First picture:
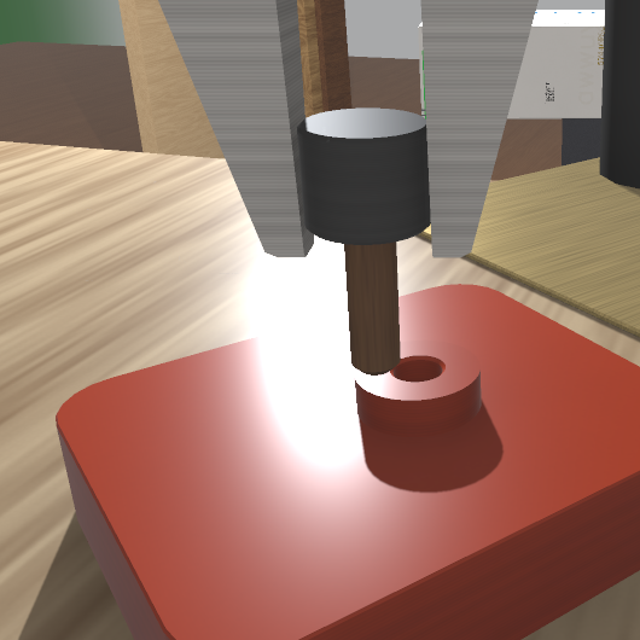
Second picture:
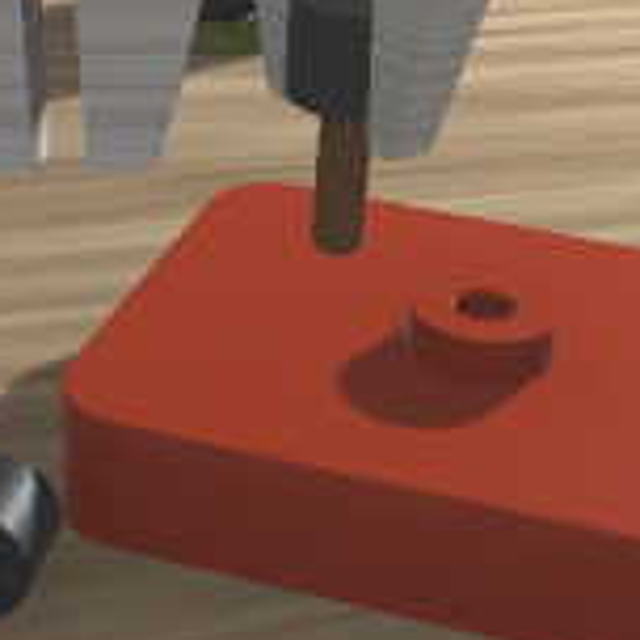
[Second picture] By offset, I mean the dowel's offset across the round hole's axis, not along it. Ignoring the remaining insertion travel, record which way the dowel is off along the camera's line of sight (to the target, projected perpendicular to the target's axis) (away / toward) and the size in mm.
Toward, 15.1 mm
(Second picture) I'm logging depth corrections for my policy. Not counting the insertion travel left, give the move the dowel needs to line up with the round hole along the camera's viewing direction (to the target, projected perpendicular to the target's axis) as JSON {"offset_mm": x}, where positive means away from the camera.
{"offset_mm": 15.1}
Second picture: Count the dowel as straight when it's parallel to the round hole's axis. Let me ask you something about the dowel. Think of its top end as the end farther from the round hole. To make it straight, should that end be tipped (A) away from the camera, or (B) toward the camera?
A
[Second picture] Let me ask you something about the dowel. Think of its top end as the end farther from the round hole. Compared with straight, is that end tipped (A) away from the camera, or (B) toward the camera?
B
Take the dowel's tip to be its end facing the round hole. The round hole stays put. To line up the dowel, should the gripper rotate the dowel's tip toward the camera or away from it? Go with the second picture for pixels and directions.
Rotate the tip 2° toward the camera.
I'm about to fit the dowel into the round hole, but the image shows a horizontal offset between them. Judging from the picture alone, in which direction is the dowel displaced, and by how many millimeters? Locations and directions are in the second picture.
Left, 20.5 mm.
